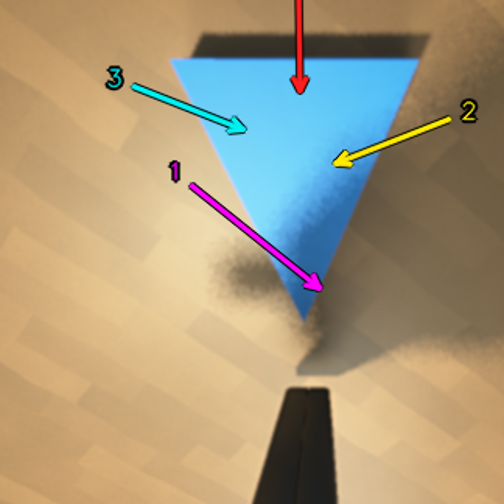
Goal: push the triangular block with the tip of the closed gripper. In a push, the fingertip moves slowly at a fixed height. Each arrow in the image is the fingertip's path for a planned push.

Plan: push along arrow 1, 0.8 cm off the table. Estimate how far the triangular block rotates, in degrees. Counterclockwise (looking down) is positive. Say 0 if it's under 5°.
17
